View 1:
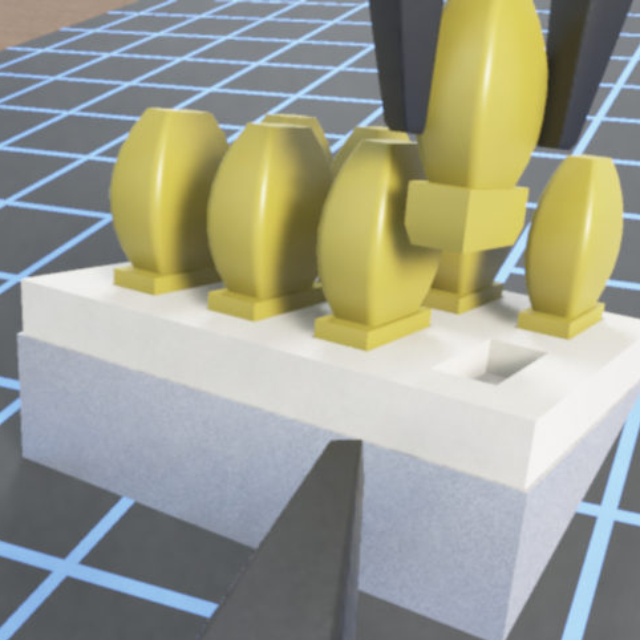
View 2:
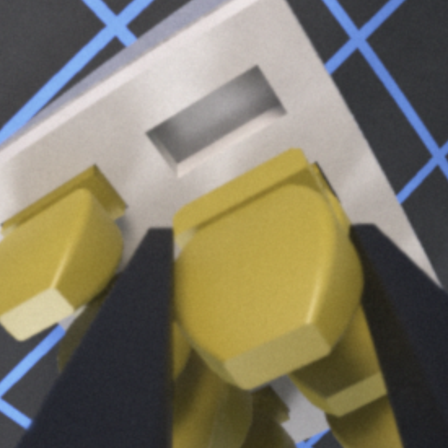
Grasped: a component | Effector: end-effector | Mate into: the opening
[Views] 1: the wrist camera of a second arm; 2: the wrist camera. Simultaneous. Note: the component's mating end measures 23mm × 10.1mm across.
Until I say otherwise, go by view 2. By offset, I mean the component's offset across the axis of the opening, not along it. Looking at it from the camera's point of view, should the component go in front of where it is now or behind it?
front

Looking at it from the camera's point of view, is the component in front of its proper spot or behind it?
behind

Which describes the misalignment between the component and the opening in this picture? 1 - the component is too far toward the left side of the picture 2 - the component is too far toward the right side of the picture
2

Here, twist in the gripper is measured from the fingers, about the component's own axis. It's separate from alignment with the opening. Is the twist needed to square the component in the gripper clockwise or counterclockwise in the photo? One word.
clockwise

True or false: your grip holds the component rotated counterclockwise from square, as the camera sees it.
True
